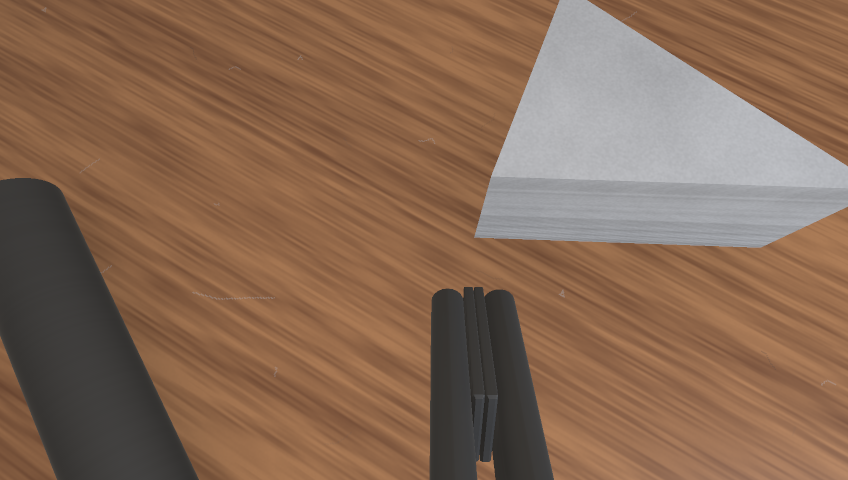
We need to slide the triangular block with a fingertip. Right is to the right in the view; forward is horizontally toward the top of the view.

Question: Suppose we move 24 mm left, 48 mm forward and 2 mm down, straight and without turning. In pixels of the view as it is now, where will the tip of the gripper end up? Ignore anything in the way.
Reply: (375, 142)

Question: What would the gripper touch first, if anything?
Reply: Nothing

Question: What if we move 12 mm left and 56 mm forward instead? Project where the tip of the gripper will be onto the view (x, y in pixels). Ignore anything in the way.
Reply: (422, 109)
